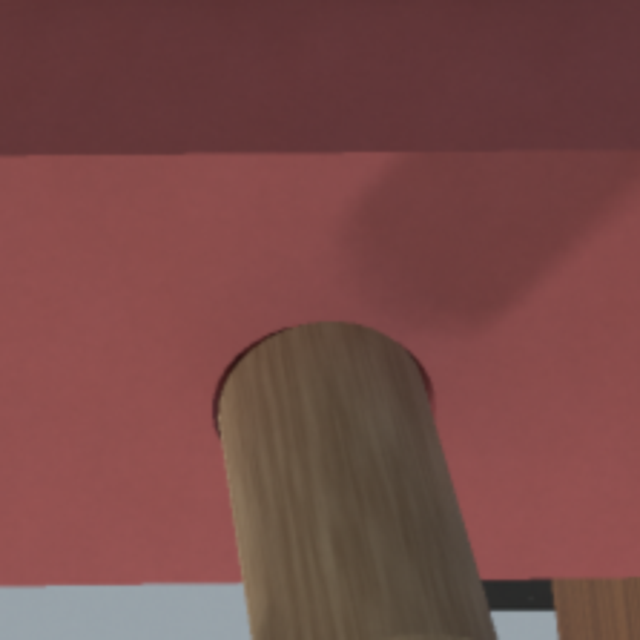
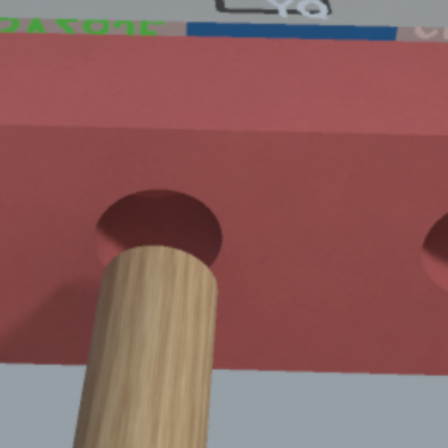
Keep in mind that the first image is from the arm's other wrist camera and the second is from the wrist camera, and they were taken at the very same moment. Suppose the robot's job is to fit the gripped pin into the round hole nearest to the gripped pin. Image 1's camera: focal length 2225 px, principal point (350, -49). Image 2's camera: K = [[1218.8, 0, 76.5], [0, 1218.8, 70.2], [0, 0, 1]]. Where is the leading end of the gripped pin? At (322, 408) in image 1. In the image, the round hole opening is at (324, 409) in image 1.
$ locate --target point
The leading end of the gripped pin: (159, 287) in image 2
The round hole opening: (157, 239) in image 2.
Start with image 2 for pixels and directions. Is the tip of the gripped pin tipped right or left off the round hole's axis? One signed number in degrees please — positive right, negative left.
7
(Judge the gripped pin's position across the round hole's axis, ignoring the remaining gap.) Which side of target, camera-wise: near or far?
Far.
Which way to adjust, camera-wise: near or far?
Near.
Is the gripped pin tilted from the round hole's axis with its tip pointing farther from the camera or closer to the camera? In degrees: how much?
5° closer
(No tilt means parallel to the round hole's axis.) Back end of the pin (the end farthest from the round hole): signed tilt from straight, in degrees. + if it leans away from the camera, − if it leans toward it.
5°
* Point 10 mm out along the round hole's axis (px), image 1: (327, 520)
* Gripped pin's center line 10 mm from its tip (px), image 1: (344, 511)
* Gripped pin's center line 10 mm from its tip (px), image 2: (150, 357)
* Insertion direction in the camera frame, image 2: [0.03, -0.54, 0.84]
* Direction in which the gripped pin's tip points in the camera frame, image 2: [0.14, -0.60, 0.78]
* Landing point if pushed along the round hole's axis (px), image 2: (158, 263)
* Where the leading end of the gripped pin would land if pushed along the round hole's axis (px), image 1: (321, 367)
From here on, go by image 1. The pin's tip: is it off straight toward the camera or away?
Away, by 5°.
